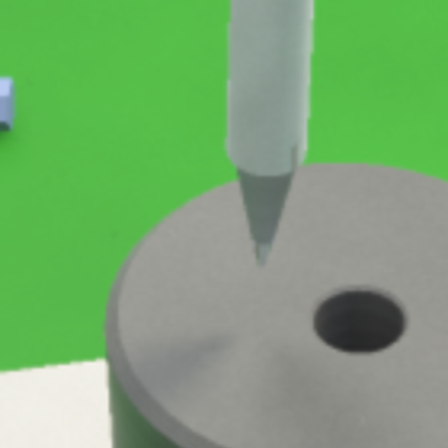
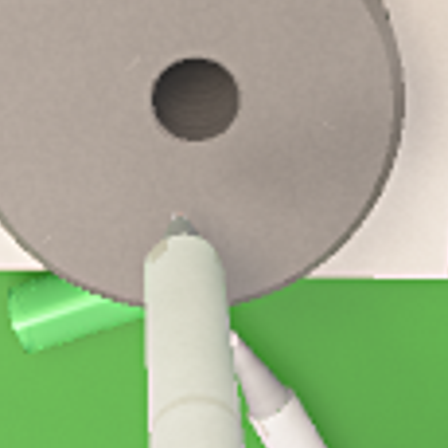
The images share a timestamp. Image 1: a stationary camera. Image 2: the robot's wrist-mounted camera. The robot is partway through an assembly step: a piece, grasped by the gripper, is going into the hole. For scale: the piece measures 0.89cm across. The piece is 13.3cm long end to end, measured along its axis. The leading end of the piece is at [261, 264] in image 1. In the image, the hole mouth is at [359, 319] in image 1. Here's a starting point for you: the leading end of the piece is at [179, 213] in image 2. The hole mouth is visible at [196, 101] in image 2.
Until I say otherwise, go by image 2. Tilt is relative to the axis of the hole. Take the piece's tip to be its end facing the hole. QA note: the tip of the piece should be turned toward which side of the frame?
Right

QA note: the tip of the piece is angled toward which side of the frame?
Left

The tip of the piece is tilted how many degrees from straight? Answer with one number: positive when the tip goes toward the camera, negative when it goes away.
-2.1°

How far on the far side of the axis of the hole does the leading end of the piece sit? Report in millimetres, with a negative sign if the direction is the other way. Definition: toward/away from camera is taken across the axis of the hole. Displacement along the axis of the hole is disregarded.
11

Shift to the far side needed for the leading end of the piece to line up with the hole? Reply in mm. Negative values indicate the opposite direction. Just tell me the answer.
-11

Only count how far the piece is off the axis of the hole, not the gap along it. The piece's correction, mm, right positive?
2 mm
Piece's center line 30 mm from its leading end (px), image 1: [269, 64]
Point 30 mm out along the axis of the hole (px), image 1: [360, 122]
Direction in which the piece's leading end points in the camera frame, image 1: [-0.11, 0.65, 0.75]
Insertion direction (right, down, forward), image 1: [-0.06, 0.66, 0.74]
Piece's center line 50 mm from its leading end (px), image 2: [193, 401]
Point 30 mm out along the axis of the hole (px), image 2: [198, 198]
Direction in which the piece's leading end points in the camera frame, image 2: [-0.07, -0.42, 0.90]
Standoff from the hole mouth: 9 mm
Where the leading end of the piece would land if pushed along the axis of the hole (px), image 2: [179, 185]
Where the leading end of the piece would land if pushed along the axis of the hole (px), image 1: [263, 320]
